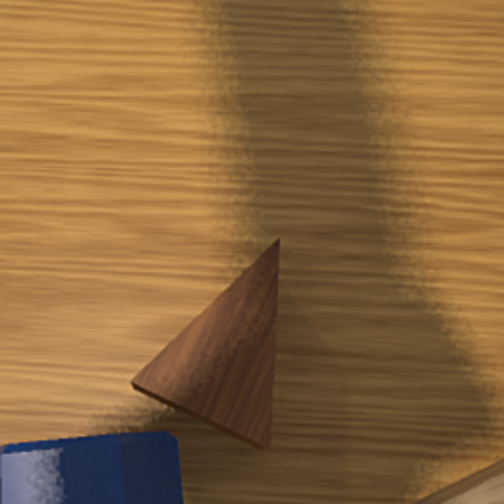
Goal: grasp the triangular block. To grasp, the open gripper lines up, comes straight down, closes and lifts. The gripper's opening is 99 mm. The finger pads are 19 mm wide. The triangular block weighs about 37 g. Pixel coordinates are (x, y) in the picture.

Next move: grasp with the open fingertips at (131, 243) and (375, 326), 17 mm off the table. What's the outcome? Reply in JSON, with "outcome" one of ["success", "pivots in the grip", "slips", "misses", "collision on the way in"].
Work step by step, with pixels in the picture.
Way in: clear.
The fingers overlap it by 15 mm from their tips.
Width at the pads: 19 mm
Once gripped, the pads press on it about 20° from head-on.
Weight: about 37 g
Center of mass: (223, 358), 30 mm horizontally from the middle of where it's gripped
The pads can hold that.
Answer: {"outcome": "success"}
